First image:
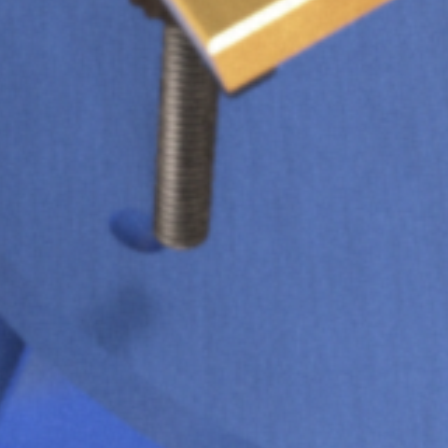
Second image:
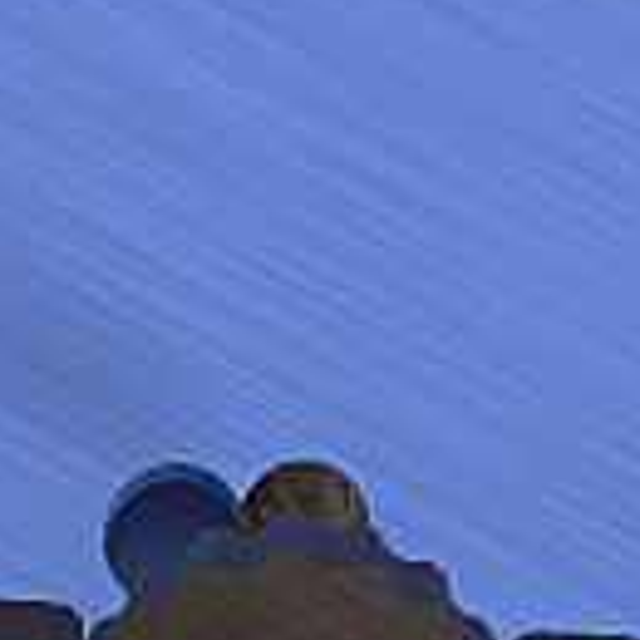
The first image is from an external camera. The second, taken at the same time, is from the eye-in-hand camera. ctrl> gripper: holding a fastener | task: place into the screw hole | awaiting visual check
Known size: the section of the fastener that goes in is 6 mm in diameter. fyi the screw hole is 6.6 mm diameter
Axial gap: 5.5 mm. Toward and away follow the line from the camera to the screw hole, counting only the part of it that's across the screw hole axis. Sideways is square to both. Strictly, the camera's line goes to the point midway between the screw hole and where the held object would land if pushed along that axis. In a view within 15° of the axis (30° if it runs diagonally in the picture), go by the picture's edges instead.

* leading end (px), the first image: [180, 231]
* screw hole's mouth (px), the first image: [138, 231]
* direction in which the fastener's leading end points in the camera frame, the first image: [0.09, 0.76, 0.65]
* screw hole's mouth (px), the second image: [175, 536]
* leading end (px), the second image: [304, 524]
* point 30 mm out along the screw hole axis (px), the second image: [180, 446]
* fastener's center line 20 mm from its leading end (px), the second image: [297, 632]
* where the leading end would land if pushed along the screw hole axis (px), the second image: [298, 538]
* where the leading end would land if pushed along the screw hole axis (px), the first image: [163, 268]
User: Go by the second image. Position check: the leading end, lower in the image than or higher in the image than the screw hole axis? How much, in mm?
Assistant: 0.0 mm
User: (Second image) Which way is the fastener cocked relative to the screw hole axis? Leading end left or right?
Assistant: right
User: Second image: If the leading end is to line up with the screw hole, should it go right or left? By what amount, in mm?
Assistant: left, 5.6 mm
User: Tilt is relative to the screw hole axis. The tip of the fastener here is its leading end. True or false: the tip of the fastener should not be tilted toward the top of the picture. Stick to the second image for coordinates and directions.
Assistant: True
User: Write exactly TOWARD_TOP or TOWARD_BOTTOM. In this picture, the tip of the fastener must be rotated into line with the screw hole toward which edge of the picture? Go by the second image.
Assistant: TOWARD_BOTTOM
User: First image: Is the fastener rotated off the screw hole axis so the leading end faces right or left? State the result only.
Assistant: right
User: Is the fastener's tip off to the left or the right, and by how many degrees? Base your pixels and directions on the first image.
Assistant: The right, 14.5°
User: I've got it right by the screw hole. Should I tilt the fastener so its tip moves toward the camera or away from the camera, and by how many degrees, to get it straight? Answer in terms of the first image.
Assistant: Tip toward the camera, 9.9°
